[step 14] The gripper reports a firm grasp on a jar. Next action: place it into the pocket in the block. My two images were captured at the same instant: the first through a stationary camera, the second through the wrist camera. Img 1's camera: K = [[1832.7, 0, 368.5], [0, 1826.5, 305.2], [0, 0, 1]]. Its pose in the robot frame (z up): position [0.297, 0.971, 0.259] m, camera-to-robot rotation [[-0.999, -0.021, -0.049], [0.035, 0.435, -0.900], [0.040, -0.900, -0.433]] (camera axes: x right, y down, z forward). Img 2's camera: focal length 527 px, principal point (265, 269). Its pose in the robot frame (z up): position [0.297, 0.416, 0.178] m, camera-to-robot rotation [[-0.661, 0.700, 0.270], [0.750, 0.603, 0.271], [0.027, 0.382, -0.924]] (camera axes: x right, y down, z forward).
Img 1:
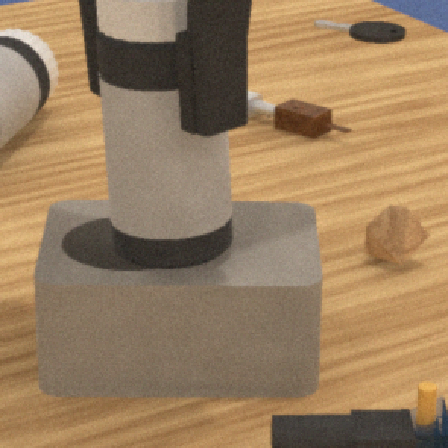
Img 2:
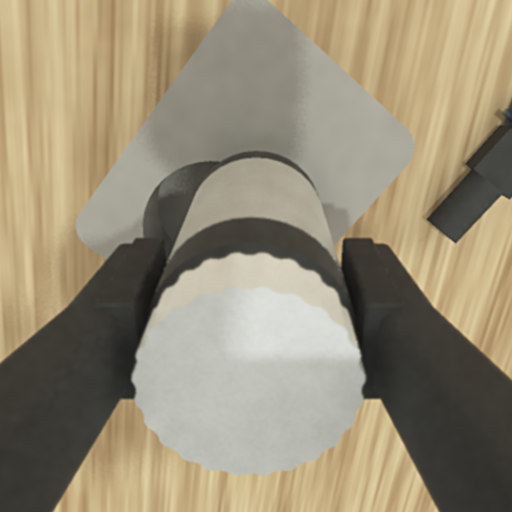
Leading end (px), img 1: (173, 246)
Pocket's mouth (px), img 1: (131, 242)
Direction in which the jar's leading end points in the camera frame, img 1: [0.01, 0.90, 0.44]
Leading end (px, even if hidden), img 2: (257, 212)
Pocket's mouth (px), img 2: (214, 231)
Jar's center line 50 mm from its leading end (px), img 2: (253, 288)
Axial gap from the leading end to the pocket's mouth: 1.5 mm
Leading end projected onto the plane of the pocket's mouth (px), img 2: (257, 210)
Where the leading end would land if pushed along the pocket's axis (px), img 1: (173, 250)
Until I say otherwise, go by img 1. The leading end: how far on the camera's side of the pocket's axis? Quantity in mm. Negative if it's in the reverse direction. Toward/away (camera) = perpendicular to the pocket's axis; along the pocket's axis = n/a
6.6
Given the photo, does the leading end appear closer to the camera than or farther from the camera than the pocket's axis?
Closer
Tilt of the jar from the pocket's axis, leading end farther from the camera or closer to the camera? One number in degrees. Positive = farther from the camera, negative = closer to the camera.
0
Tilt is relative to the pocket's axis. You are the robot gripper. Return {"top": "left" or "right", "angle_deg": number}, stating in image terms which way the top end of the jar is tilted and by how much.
{"top": "left", "angle_deg": 3}
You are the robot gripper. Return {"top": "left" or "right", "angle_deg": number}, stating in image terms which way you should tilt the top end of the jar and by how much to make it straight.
{"top": "right", "angle_deg": 3}
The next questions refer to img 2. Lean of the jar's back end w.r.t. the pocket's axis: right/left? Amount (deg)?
Left, 1 degree
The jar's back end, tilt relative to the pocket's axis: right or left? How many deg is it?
Left, 1 degree
